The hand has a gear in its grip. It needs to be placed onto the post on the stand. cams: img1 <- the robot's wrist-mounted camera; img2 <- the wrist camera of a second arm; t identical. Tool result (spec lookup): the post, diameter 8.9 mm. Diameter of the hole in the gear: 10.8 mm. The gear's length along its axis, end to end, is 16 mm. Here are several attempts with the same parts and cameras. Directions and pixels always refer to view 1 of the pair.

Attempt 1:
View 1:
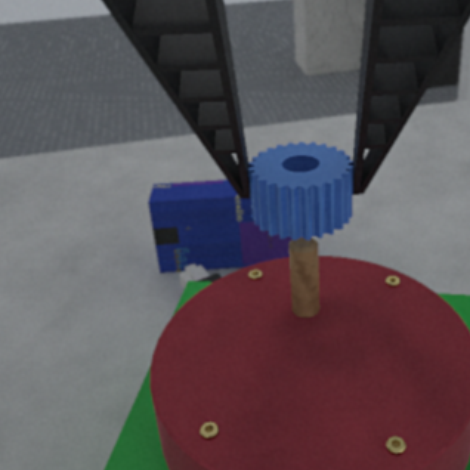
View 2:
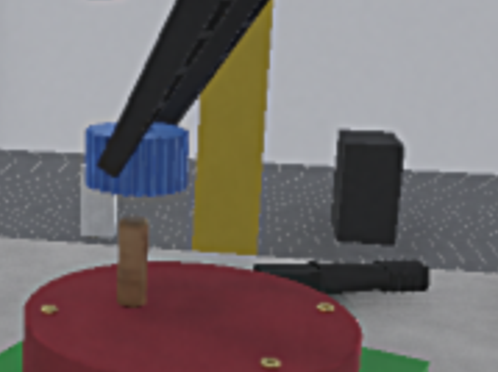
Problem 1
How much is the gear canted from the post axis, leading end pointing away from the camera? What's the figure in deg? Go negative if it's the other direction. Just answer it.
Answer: 0
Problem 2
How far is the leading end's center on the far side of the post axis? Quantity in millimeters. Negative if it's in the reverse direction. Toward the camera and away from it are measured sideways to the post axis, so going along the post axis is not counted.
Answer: 0.0
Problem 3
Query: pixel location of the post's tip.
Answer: (303, 241)
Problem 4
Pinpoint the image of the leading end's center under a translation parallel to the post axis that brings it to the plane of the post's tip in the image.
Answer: (303, 241)

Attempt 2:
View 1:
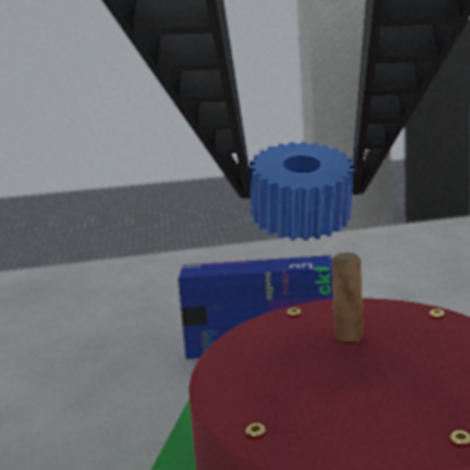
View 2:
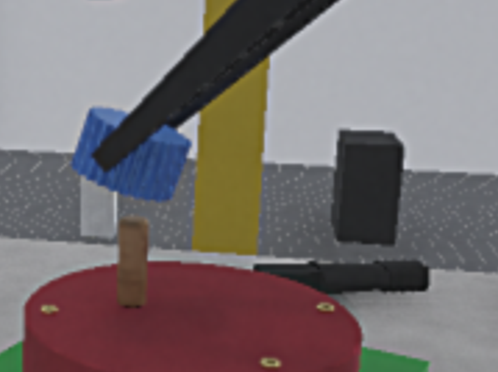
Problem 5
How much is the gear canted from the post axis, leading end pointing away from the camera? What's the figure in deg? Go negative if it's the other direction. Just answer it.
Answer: 17
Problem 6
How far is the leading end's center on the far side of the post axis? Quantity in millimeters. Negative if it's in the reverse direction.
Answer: -0.8
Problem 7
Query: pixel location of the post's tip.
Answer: (346, 255)
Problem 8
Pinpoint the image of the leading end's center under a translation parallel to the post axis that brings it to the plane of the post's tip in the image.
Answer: (303, 258)

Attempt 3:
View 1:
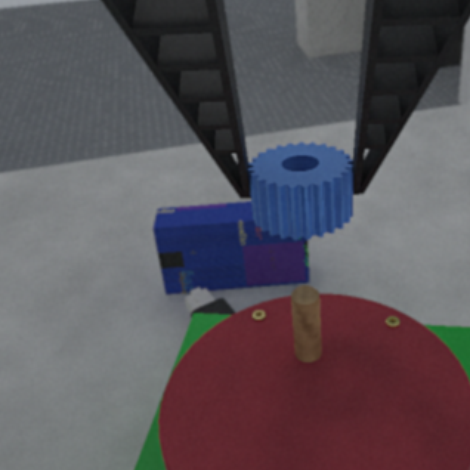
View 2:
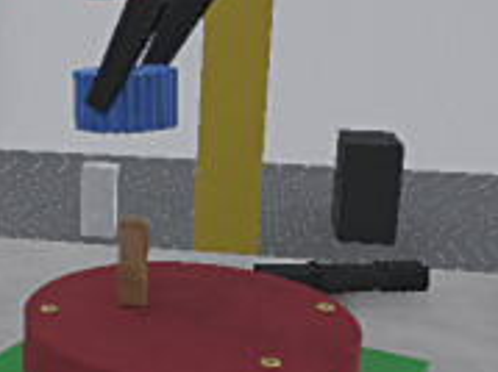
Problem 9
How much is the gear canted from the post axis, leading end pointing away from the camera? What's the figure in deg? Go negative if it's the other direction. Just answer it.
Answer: -3
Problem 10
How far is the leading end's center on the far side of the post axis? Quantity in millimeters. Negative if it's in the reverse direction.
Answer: 3.6
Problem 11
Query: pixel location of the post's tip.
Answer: (305, 291)
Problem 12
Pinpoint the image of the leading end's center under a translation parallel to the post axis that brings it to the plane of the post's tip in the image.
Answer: (306, 284)

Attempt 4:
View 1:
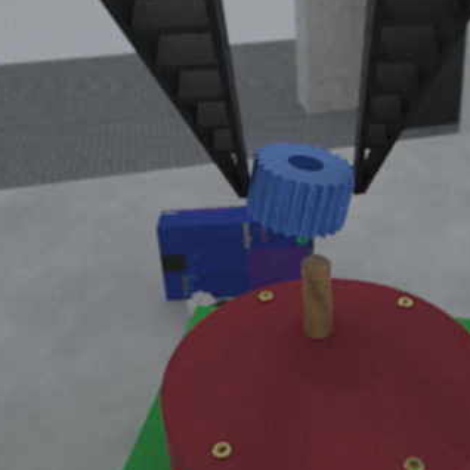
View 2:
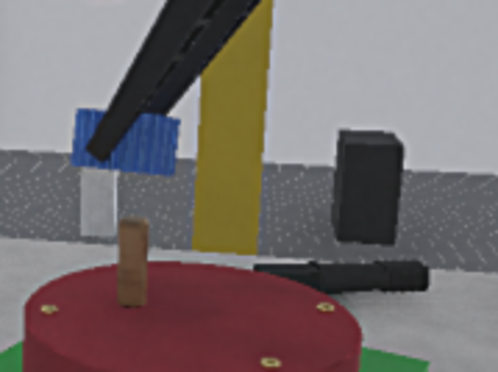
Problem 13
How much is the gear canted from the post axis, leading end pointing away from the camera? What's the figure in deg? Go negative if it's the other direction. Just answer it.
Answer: 0
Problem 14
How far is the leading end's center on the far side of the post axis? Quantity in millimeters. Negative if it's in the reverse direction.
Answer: 2.1
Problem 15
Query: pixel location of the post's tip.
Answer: (316, 260)
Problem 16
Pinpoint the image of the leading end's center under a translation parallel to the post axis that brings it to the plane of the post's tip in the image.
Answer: (297, 256)

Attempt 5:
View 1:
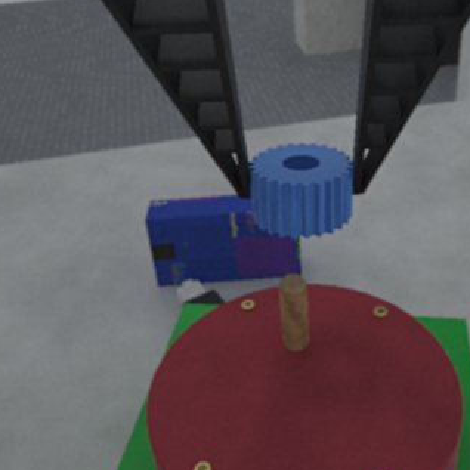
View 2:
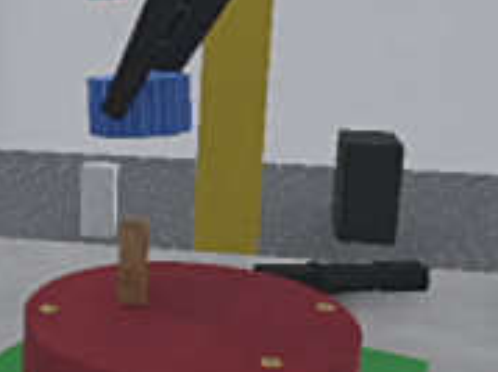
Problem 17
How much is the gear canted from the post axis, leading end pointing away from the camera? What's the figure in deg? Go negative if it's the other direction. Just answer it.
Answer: -4
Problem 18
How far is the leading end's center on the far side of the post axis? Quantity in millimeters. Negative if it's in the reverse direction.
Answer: 0.4
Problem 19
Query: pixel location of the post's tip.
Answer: (292, 280)
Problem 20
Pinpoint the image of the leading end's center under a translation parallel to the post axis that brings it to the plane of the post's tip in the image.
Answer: (304, 279)
